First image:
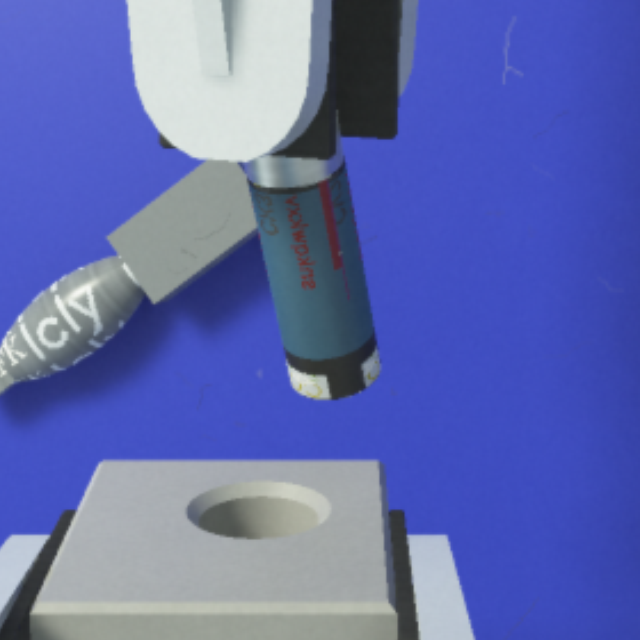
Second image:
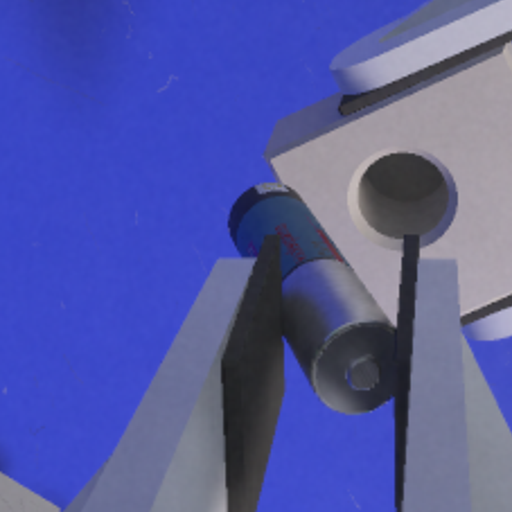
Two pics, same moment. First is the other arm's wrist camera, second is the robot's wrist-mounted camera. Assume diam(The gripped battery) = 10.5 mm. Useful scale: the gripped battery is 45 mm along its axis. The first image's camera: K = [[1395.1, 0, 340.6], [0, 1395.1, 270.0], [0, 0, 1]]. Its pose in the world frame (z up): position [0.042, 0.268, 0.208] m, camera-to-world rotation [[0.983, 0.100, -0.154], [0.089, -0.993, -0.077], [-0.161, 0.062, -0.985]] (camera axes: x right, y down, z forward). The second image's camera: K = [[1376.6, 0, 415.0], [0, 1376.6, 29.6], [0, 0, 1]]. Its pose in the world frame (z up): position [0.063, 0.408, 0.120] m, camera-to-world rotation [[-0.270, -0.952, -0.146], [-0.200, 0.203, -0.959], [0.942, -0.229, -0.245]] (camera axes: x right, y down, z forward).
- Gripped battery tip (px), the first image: [336, 375]
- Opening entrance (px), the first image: [258, 508]
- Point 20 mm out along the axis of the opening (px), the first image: [256, 325]
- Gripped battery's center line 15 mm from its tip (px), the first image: [314, 263]
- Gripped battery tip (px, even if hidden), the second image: [267, 219]
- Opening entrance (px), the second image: [402, 199]
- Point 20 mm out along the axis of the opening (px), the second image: [397, 254]
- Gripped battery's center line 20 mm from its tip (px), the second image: [304, 278]
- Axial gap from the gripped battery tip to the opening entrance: 9.8 mm
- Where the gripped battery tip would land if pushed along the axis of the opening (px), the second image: [276, 194]
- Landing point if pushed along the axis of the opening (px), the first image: [336, 455]

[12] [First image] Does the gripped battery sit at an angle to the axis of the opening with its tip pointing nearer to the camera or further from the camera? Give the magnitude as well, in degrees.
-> 17 deg further

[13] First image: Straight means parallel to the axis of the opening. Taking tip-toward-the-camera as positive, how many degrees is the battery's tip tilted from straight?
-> -17 degrees

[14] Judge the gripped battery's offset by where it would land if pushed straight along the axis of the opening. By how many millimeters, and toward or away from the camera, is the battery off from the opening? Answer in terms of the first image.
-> 15.2 mm away from the camera.

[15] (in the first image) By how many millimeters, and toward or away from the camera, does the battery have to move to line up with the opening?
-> 15.2 mm toward the camera.
